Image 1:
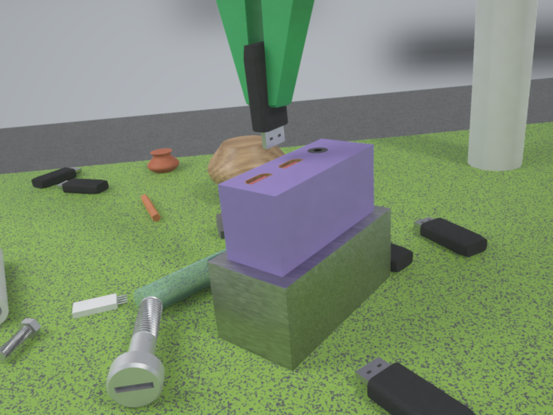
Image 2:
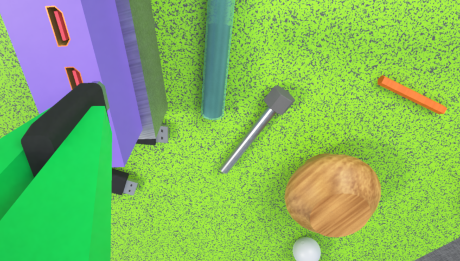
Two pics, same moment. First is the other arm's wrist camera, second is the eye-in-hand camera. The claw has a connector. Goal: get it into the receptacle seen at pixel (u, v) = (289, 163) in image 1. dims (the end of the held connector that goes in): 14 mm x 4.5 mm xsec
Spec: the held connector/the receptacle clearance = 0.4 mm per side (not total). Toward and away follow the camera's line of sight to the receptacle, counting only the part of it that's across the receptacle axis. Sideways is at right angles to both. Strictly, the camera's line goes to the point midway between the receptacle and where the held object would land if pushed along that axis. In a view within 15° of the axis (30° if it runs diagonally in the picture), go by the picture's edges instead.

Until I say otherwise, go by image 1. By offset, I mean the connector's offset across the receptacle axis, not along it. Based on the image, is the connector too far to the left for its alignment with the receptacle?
Yes
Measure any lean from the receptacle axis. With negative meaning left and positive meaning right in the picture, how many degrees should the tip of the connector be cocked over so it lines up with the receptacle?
-2°
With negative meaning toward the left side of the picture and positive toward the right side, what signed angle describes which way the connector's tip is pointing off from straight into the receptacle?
+2°
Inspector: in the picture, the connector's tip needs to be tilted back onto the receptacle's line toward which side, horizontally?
Left
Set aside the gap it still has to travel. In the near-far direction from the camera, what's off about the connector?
It's too far from the camera.
